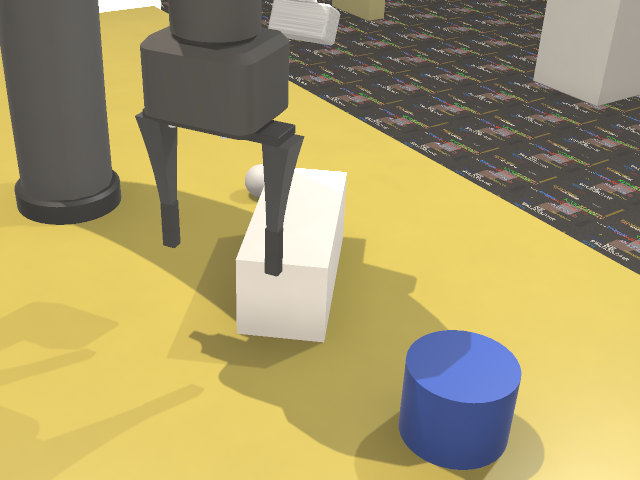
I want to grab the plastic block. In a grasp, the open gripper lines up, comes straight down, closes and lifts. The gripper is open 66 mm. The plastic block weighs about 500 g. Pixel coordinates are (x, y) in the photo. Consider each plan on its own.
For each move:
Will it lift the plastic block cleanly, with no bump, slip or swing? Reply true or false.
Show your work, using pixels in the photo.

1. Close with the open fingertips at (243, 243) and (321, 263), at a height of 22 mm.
Way in: a finger hits the plastic block at (322, 220).
Answer: false

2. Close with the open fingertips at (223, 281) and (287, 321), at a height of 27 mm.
Way in: clear.
The fingers overlap it by 35 mm from their tips.
They meet a corner or a slope.
That's too steep for friction to hold.
Answer: false
